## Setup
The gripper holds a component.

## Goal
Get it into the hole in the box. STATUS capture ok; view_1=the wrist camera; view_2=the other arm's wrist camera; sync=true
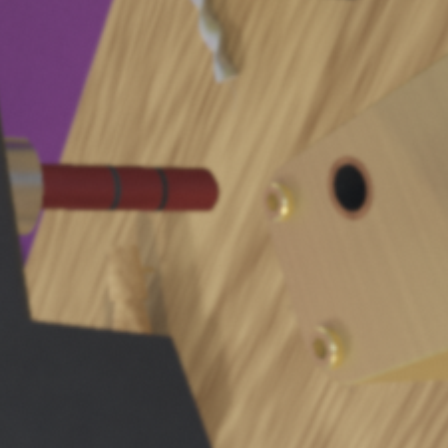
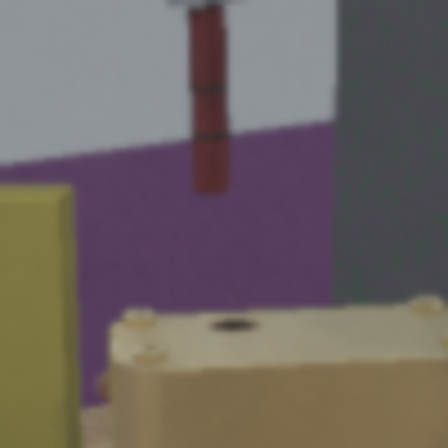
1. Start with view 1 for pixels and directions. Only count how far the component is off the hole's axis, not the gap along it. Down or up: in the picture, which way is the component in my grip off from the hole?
down
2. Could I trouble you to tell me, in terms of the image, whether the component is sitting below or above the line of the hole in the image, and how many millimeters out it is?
Below, 0.8 mm
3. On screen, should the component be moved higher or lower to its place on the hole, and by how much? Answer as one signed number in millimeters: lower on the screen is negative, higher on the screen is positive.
+0.8 mm
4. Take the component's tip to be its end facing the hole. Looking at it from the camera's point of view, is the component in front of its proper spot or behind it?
behind
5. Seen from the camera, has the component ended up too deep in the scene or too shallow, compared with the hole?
Too deep
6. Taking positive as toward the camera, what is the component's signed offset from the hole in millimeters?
-3.3 mm
